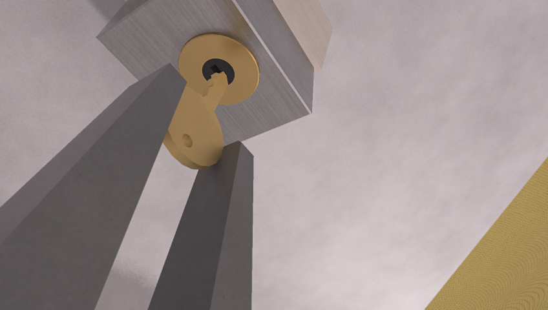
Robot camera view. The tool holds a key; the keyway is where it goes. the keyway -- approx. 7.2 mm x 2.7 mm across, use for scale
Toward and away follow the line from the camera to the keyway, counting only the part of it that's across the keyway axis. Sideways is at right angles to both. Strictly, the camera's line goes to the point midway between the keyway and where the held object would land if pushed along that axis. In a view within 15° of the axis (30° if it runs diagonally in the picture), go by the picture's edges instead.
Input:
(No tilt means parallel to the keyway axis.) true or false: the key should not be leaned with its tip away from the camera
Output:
true

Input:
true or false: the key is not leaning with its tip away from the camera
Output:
false

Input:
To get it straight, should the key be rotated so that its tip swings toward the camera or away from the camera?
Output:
Toward the camera

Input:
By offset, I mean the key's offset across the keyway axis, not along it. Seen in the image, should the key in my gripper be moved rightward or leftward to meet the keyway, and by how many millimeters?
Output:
Leftward, 1.6 mm

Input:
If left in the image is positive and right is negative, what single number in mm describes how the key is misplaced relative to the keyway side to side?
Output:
-1.6 mm

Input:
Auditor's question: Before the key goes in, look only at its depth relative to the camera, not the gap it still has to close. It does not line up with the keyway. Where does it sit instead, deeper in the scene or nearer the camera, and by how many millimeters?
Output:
Nearer the camera, 6.2 mm

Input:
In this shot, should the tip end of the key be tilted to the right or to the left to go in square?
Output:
It should be tilted to the left.
